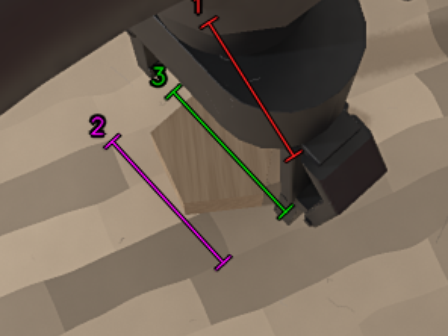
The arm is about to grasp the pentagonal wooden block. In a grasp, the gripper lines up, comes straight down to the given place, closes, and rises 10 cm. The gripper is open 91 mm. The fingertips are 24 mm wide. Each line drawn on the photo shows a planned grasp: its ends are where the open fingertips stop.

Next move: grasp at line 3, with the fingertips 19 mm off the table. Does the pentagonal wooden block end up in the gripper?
Yes
